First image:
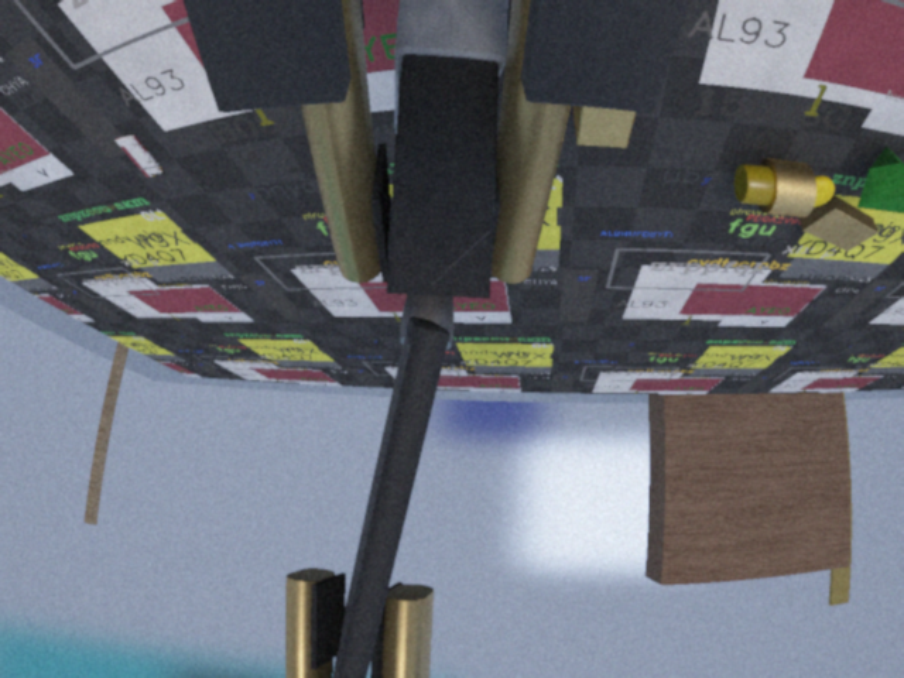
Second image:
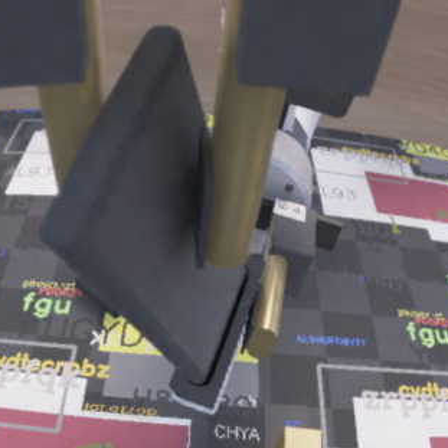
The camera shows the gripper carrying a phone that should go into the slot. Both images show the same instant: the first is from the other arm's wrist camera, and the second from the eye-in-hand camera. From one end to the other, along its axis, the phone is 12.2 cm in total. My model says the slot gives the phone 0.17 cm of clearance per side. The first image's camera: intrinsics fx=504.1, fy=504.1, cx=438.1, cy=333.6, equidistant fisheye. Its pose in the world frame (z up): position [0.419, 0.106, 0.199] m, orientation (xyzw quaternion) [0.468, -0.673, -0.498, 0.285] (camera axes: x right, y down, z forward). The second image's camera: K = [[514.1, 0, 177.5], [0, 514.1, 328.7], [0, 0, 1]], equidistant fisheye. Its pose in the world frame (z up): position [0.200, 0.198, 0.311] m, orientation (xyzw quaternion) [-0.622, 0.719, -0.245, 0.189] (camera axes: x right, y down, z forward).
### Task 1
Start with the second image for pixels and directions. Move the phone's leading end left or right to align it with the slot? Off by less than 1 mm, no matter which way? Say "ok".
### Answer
ok
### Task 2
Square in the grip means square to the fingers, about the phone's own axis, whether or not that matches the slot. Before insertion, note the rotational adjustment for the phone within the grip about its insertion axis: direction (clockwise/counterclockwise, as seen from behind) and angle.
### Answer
Counterclockwise, 22°
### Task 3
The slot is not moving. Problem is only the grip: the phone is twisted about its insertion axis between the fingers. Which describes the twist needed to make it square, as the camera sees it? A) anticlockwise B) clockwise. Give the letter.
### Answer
A
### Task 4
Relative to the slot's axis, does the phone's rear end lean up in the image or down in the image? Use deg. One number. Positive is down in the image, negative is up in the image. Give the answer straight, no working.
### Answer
-5
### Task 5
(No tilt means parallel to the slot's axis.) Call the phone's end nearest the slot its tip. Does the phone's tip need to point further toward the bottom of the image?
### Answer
No
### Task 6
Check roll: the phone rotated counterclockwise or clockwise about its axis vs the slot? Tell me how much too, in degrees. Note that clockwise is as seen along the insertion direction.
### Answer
0 degrees
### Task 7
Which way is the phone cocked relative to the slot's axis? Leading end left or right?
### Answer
right
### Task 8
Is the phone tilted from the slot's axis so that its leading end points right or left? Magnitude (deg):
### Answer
right, 9 degrees
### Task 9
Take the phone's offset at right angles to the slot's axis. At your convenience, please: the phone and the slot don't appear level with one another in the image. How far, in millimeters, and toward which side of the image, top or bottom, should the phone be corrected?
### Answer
Toward the top, 1.4 mm
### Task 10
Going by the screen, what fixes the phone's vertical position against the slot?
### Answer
Bring it higher
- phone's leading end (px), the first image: (426, 321)
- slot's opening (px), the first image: (428, 294)
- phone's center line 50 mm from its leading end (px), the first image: (384, 504)
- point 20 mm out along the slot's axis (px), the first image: (424, 375)
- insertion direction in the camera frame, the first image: [0.05, -1.00, -0.08]
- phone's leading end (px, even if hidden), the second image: (217, 322)
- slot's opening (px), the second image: (218, 322)
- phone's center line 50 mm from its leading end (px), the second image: (193, 273)
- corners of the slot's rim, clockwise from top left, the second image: (228, 258), (252, 267), (208, 390), (182, 380)
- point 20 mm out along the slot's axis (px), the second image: (219, 310)
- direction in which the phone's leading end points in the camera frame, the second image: [0.22, 0.28, 0.94]
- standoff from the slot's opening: 6.7 mm
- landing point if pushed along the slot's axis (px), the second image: (217, 325)
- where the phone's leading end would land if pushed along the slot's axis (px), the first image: (428, 294)
